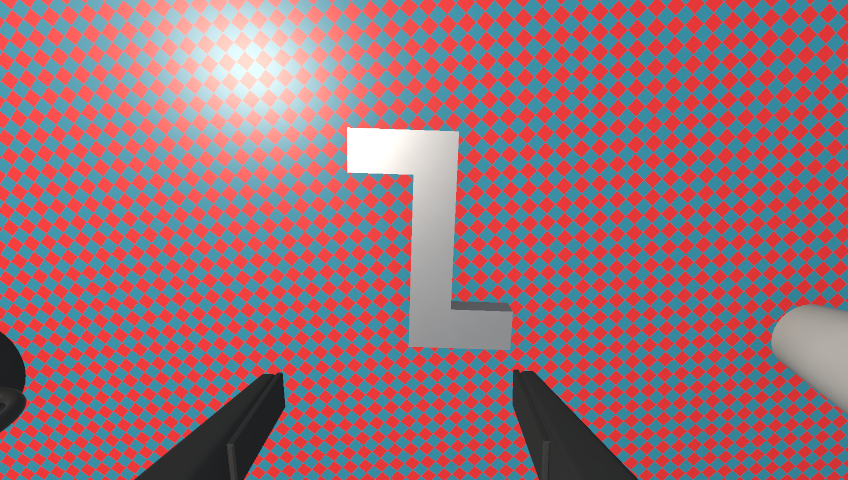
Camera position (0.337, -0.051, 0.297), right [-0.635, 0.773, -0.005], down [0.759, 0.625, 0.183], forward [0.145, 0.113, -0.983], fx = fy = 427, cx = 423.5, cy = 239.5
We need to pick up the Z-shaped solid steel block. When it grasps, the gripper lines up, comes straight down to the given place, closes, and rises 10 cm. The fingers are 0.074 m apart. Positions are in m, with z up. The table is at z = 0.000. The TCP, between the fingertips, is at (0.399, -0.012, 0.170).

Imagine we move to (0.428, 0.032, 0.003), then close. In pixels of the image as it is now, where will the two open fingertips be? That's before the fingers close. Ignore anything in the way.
(383, 333) and (485, 331)

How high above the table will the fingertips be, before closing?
0.003 m

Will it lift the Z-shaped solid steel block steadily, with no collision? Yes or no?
No

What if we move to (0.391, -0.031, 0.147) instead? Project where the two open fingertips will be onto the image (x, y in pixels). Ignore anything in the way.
(274, 311) and (474, 308)

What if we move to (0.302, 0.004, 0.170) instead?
(519, 191) and (770, 187)

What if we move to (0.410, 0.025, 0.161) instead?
(355, 458) and (561, 456)

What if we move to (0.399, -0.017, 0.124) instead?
(309, 326) and (482, 324)
